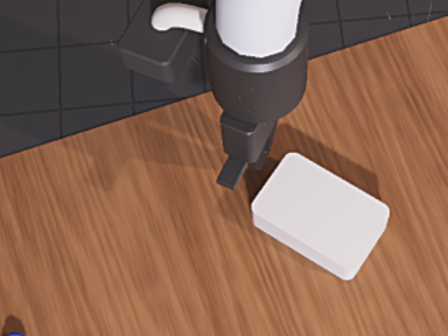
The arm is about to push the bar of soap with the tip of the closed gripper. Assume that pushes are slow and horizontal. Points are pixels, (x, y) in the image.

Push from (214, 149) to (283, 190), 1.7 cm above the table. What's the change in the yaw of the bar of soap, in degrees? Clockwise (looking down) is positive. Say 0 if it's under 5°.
0
